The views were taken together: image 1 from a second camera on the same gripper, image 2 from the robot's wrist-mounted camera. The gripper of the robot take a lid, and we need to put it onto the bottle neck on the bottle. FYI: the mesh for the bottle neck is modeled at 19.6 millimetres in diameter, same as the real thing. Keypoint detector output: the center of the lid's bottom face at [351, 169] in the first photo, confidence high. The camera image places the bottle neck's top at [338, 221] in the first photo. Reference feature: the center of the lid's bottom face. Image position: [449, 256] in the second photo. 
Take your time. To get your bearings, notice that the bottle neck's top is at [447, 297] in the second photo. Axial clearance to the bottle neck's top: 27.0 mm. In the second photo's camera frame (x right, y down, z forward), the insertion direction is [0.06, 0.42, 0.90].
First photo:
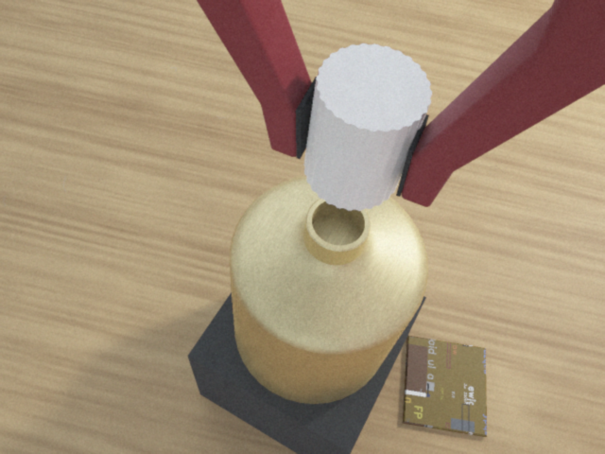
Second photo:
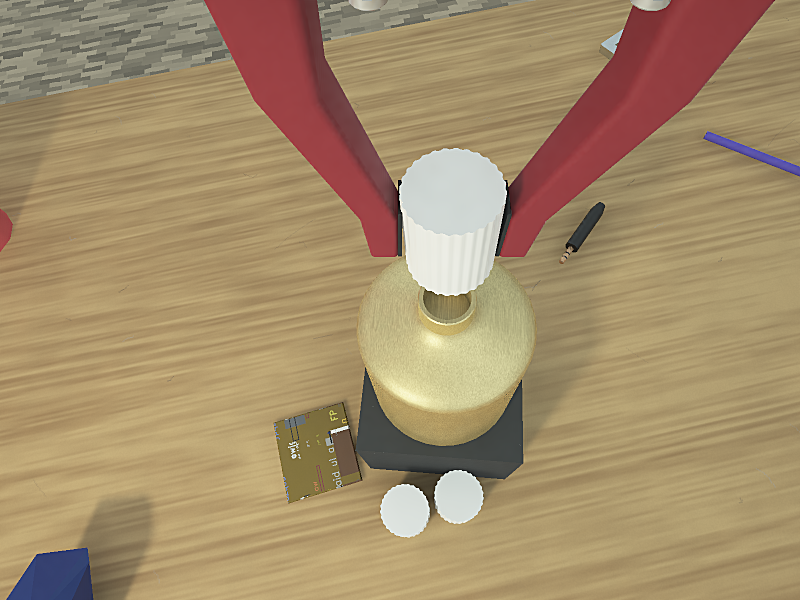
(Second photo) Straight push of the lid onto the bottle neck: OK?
Yes. It's lined up and straight, so guide it straight on.
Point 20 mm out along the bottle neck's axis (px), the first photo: [348, 184]
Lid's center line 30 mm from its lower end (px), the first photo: [373, 88]
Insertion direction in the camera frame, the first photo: [-0.07, 0.49, 0.87]
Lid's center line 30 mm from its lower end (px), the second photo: [452, 192]
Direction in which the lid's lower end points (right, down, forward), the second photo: [0.07, 0.42, 0.90]
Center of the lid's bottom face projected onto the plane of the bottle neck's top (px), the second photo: [447, 297]
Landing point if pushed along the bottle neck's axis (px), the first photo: [338, 222]
